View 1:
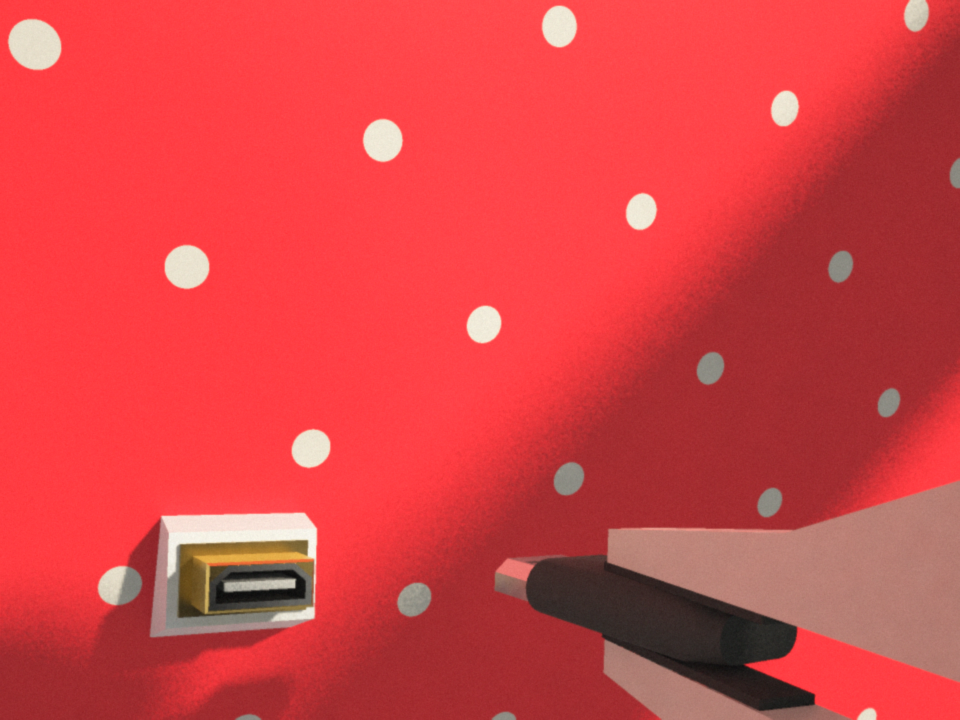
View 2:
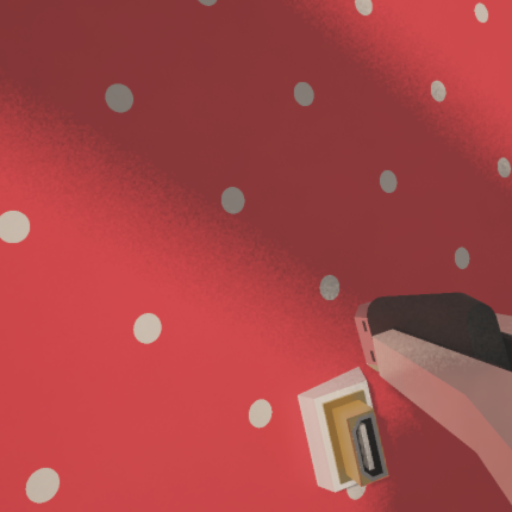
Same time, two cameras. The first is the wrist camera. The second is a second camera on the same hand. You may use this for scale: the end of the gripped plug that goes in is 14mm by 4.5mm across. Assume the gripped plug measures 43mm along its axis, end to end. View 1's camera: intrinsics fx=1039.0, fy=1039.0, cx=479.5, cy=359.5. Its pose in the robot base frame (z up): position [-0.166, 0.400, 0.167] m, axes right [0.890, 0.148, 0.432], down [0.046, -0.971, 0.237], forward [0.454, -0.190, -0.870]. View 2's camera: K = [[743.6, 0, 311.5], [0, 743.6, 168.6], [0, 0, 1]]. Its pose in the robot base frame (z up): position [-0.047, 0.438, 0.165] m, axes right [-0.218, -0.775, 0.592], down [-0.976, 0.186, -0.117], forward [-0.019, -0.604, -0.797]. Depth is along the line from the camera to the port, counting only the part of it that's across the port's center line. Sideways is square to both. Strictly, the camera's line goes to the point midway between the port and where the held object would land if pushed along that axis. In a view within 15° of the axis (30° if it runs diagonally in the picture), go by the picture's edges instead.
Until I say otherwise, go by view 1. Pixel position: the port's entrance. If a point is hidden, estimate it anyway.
(261, 586)
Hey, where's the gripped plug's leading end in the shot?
(533, 571)
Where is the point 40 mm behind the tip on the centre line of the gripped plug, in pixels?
(739, 630)
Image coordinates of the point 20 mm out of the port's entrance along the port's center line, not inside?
(300, 605)
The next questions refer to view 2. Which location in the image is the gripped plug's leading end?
(369, 337)
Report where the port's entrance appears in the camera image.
(368, 448)
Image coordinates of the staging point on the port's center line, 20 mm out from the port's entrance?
(406, 475)
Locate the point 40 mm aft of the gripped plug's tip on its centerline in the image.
(477, 343)
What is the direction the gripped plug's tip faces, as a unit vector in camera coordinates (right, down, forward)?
[-0.36, 0.18, 0.91]
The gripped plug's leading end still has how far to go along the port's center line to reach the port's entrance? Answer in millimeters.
26.5 mm
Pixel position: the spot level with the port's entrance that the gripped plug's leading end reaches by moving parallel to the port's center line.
(324, 320)
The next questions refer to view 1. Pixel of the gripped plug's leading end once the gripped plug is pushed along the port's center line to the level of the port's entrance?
(455, 552)
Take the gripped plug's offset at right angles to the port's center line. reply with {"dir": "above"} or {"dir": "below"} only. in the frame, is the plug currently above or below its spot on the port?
{"dir": "above"}
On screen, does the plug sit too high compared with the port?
Yes
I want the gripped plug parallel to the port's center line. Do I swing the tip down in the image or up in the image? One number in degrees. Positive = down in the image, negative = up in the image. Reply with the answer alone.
1
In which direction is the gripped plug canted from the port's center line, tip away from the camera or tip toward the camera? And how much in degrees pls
toward, 7°
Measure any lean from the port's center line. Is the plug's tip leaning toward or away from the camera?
It's leaning toward the camera.
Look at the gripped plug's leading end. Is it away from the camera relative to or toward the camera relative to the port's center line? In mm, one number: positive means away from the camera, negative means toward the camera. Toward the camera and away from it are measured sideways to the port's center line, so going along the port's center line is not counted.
30.1
